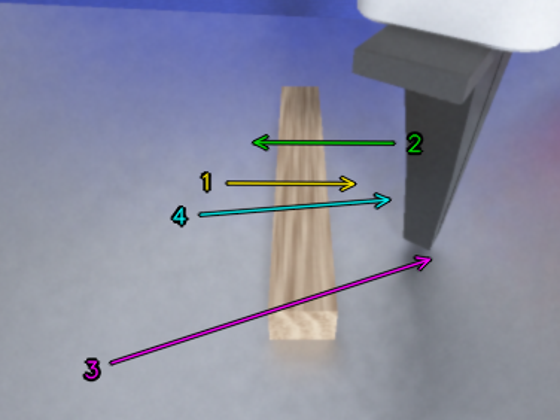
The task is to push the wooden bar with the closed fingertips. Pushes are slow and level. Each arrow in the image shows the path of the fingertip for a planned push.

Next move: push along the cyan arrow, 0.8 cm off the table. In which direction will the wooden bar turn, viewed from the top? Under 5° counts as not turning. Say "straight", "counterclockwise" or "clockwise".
counterclockwise

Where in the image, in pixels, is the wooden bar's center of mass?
(300, 178)

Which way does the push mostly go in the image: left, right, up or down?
right

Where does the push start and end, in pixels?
From (200, 214) to (388, 199)
